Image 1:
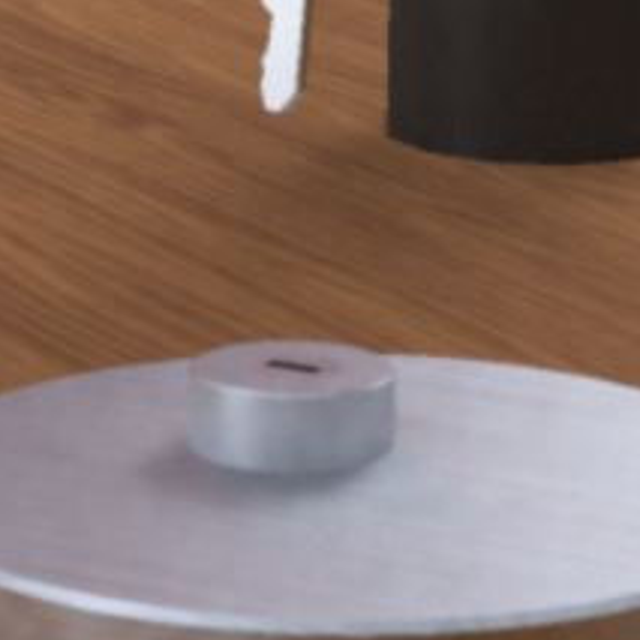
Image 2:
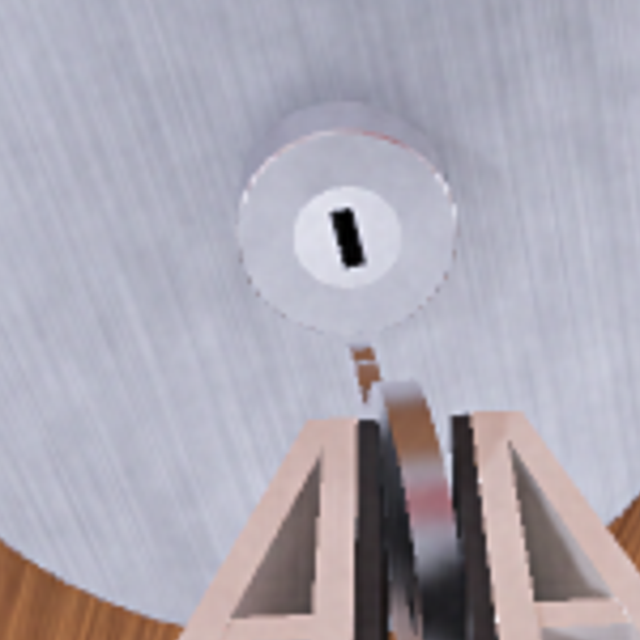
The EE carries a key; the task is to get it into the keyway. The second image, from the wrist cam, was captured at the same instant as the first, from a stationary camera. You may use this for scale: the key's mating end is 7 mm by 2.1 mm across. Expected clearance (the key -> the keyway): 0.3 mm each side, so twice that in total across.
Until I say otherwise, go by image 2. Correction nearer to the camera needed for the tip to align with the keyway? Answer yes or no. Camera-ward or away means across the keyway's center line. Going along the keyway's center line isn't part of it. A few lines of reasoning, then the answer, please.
Image 2: tip at (358, 352), keyway at (348, 238)
Image 1: tip at (277, 109), keyway at (293, 366)
Let g be the gap along the axis, d the offset away from image 2's camera, and s the offset to the right in image 2
s ≈ -0.4 mm
In image 2 it looks 11.0 mm out along the axis: 0.4 g + 0.92 d = 11.0
In image 1 it looks 33.1 mm out along the axis: 0.96 g - 0.16 d + 0.22 s = 33.1
Solving: g = 34.1 mm, d = -2.9 mm
=> No
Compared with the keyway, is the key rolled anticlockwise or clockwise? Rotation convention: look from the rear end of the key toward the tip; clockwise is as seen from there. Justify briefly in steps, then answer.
Across its tip, its midline runs from (347, 353) to (369, 350)
Matched to the keyway, that would run from (348, 355) to (369, 349)
So it's rolled about 10° clockwise
=> Clockwise
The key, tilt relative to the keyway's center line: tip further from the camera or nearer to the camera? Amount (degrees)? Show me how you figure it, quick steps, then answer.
If it were straight, the key would be seen about 28° from end-on
It's seen about 31° from end-on
Its rear end leans 31 - 28 = 3° further from the camera, so its tip points nearer to the camera
=> Nearer, 3 deg
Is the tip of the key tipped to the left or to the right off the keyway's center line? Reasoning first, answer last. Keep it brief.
Tip at (358, 352)
30 mm back along its center line: (412, 537)
If it were straight, that would be at (381, 532)
The difference has a component of 30.1 px to the right
At about 12.66 px/mm, that's 30.1 / 12.66 = 2.4 mm
Its rear end leans asin(2.4 / 30) = 5° that way, so its tip points to the left
=> Left
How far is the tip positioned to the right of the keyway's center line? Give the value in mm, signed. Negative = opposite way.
-0.4
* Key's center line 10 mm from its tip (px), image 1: (284, 32)
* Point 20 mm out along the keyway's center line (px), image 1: (295, 218)
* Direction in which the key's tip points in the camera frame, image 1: [-0.13, 0.97, 0.21]
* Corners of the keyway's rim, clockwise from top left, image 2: (328, 211), (351, 206), (366, 264), (344, 269)
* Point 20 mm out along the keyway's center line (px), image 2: (357, 313)
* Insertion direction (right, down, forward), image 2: [-0.12, -0.56, 0.82]
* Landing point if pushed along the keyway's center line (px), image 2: (341, 216)
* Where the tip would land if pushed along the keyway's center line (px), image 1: (273, 363)
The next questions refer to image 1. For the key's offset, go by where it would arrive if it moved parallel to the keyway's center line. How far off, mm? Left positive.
2.5 mm
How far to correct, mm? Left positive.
-2.5 mm
